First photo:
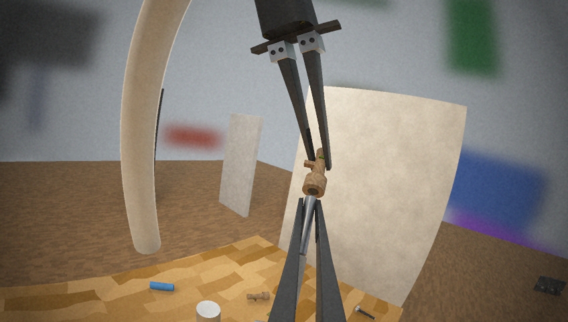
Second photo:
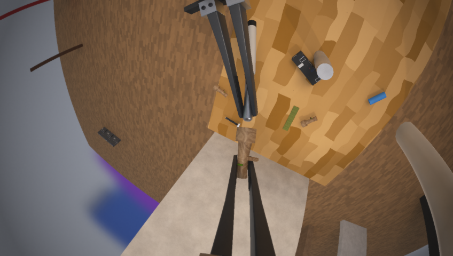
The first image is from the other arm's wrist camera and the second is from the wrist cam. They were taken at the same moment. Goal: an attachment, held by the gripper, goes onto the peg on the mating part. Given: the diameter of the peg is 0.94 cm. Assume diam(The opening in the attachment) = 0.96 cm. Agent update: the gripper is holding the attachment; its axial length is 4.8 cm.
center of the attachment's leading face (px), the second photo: x=246, y=128
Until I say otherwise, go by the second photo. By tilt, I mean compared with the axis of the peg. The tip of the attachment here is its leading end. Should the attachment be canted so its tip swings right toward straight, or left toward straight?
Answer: Left
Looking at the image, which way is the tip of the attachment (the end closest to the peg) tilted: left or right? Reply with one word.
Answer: right
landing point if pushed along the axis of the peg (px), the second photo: x=247, y=121
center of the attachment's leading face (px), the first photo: x=313, y=191
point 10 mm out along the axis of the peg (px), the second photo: x=246, y=131
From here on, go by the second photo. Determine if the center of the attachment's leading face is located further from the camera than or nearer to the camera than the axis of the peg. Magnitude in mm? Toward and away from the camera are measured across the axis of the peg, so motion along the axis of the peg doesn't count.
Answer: further, 2.8 mm
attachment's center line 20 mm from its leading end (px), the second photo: x=244, y=148
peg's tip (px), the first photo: x=311, y=196
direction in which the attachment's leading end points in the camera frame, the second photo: [0.12, -0.99, 0.04]
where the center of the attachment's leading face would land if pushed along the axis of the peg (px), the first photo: x=311, y=198
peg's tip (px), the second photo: x=247, y=121
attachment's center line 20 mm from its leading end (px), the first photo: x=317, y=174
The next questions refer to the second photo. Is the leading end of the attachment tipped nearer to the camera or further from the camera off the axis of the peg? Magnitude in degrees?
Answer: nearer, 6 deg
